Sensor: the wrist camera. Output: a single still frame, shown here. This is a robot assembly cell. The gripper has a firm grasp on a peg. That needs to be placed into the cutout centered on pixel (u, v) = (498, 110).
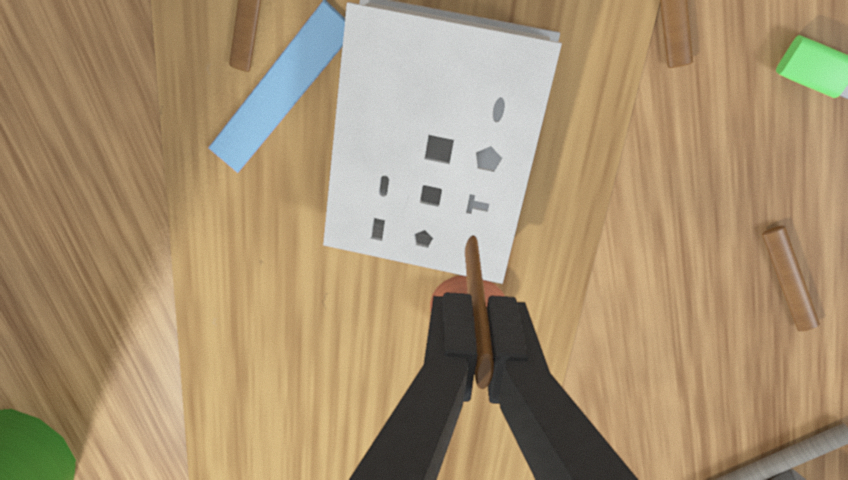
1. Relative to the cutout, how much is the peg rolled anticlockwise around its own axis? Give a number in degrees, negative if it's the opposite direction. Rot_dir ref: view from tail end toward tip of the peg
5
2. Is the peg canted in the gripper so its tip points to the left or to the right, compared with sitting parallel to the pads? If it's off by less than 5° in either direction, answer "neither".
neither
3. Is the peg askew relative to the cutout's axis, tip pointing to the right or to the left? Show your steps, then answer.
Tip at (471, 249)
50 mm back along its center line: (483, 362)
If it were straight, that would be at (449, 356)
The difference has a component of 34.0 px to the right
At about 4.72 px/mm, that's 34.0 / 4.72 = 7.2 mm
Its tail end leans asin(7.2 / 50) = 8° that way, so its tip points to the left
Answer: left
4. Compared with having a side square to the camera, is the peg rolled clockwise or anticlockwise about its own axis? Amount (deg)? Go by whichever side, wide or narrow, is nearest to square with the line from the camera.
11° clockwise
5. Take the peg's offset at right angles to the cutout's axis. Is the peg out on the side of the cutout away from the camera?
Yes
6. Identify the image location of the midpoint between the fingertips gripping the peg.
(477, 317)
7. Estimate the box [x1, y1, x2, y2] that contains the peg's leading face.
[466, 236, 476, 261]
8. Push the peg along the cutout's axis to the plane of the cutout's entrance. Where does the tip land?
(492, 146)
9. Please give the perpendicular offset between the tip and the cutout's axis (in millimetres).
14.6
